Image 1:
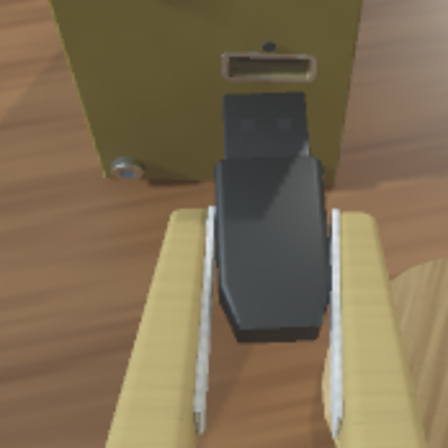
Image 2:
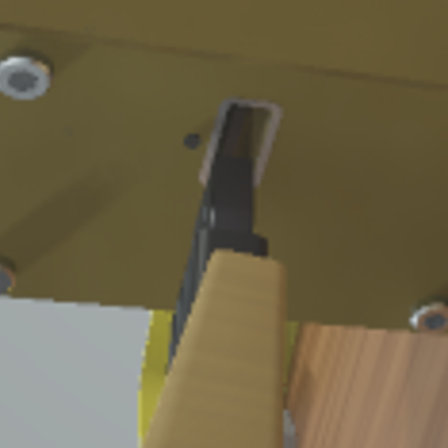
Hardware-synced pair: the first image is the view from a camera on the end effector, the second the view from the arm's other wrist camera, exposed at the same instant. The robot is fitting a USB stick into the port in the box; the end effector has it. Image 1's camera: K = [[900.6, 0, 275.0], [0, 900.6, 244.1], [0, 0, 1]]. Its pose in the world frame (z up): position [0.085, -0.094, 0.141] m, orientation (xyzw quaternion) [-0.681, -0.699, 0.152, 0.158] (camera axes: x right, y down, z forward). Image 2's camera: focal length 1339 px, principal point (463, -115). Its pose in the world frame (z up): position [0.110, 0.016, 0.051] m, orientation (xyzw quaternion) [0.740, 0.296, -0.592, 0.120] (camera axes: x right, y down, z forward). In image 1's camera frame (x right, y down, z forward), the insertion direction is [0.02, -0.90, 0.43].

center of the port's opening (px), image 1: (268, 67)
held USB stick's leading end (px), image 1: (263, 101)
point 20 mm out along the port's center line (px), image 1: (265, 182)
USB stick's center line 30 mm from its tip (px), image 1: (274, 286)
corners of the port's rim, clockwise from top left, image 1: (226, 56), (311, 58), (309, 78), (228, 76)
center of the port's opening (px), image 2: (240, 145)
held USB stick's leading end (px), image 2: (223, 196)
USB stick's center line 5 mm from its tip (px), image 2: (222, 229)
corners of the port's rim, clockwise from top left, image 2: (229, 103), (274, 108), (250, 185), (206, 180)
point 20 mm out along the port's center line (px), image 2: (238, 290)
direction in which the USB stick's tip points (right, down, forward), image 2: [-0.11, -0.51, 0.85]
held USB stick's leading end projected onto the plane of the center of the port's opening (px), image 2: (225, 147)
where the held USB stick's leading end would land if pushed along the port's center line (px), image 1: (265, 61)
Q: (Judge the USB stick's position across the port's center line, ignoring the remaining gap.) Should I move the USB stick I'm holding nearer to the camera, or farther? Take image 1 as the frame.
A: I should move it farther.
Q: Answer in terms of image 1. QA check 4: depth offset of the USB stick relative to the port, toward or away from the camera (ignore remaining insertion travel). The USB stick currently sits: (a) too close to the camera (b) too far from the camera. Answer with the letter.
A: a
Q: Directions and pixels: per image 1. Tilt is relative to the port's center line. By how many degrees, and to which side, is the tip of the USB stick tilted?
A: 4.4° to the left
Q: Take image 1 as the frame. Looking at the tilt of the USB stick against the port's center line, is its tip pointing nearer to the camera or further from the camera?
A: further
